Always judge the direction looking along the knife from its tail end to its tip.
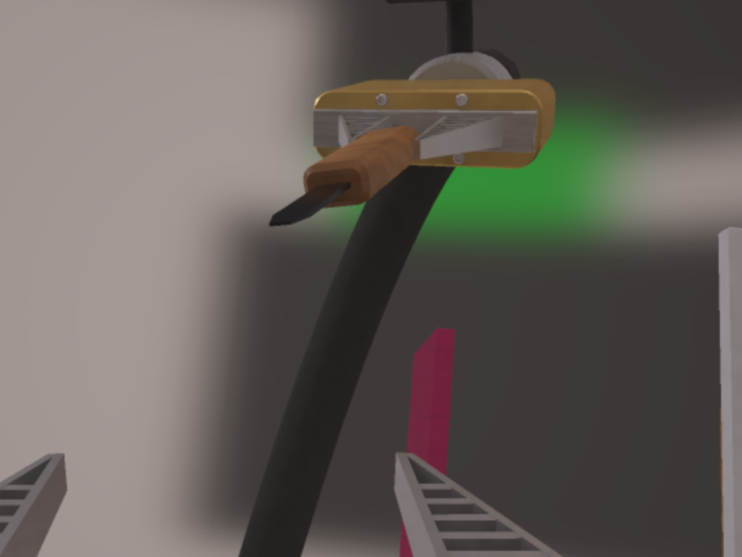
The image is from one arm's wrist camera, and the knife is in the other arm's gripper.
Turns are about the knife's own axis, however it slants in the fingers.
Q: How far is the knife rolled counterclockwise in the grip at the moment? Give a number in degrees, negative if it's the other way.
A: -9
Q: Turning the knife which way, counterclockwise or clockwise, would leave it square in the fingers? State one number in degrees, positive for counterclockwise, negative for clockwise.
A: 9
